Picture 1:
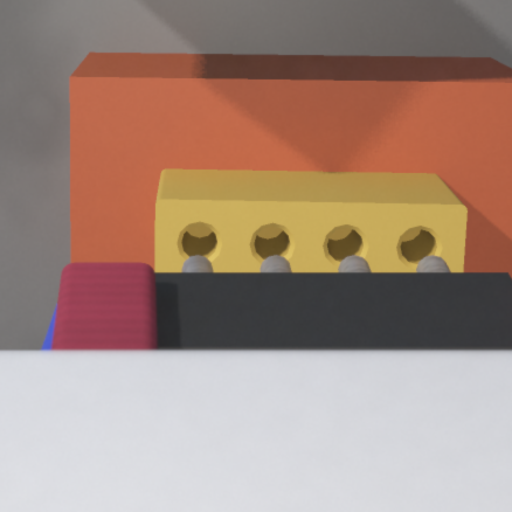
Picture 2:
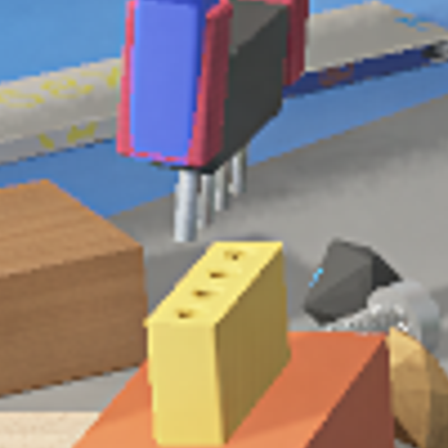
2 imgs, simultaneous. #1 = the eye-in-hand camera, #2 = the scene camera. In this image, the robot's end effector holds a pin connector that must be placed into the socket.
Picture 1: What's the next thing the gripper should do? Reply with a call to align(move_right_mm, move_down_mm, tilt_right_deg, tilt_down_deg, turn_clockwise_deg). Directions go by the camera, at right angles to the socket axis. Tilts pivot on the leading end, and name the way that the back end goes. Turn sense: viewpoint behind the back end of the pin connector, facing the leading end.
align(0.2, 0.0, -3, -8, 0)
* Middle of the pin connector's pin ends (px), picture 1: [314, 269]
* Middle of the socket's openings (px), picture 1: [309, 245]
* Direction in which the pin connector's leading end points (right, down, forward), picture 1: [0.00, -0.38, 0.93]
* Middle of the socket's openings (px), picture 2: [215, 281]
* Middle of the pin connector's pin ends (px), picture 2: [210, 214]
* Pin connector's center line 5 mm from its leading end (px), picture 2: [213, 179]
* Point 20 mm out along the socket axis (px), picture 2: [205, 143]
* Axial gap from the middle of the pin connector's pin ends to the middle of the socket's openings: 9.9 mm
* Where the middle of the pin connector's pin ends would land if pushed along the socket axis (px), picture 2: [215, 282]
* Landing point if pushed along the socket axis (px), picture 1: [307, 245]
